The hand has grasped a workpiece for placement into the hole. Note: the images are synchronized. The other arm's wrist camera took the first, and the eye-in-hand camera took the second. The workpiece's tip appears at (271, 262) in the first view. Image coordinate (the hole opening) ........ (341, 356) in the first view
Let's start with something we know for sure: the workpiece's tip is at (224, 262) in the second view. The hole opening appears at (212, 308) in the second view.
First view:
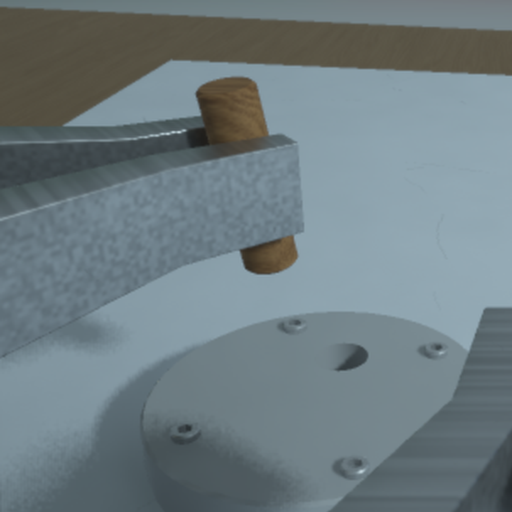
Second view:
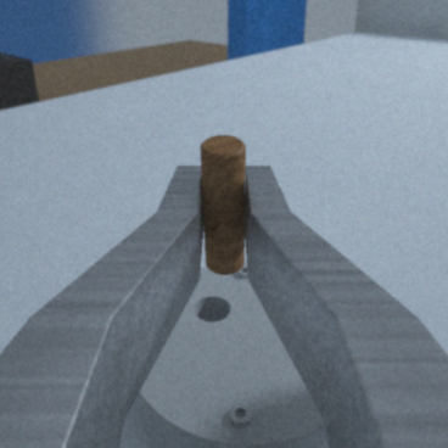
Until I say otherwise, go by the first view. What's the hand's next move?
Tilt the workpiece's tail end 7 degrees right and 3 degrees farther from the camera, pivoting on its tip. Move the workpiece 13.0 mm right and 10.7 mm farther from the camera. Then guide it straight in.
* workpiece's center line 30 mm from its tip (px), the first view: (235, 124)
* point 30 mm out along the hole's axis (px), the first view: (333, 240)
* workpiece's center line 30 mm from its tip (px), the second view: (223, 171)
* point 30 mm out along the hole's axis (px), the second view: (211, 233)
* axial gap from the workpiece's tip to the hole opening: 30.8 mm
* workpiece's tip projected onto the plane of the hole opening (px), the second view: (224, 346)
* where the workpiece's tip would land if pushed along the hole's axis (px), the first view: (285, 387)
